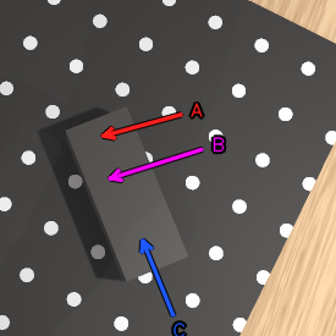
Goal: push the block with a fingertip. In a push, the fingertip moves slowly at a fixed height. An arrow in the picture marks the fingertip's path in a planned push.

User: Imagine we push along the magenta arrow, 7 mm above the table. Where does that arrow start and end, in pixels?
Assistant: From (201, 149) to (110, 178)

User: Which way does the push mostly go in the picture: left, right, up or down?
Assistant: left

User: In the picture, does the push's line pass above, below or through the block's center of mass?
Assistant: Above it

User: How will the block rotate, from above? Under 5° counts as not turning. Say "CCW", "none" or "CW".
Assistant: CCW
